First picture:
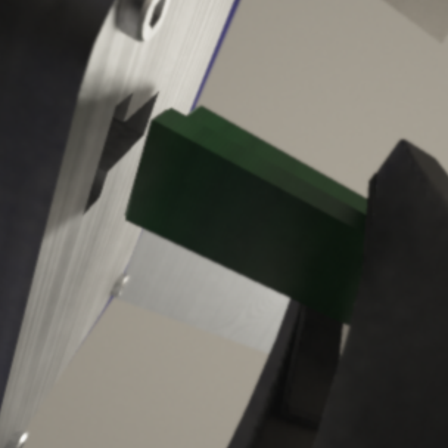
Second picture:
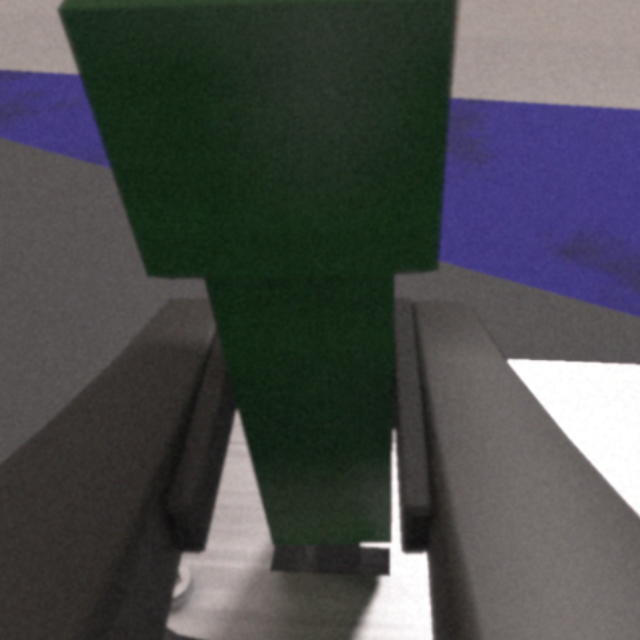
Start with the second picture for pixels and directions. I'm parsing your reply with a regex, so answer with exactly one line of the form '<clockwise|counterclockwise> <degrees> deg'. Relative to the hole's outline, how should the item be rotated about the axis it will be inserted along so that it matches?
clockwise 2 deg

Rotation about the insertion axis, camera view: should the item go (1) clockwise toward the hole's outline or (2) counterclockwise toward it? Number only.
1

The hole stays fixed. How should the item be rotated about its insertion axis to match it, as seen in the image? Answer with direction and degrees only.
clockwise 2 degrees

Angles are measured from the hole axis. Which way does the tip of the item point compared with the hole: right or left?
Right

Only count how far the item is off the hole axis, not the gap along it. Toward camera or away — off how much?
1.5 mm away from the camera.

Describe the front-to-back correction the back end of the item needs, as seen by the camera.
Leaning away from the camera

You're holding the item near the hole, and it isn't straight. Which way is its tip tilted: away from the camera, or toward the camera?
away

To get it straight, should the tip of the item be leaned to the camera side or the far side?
Lean it 6° to the camera side.
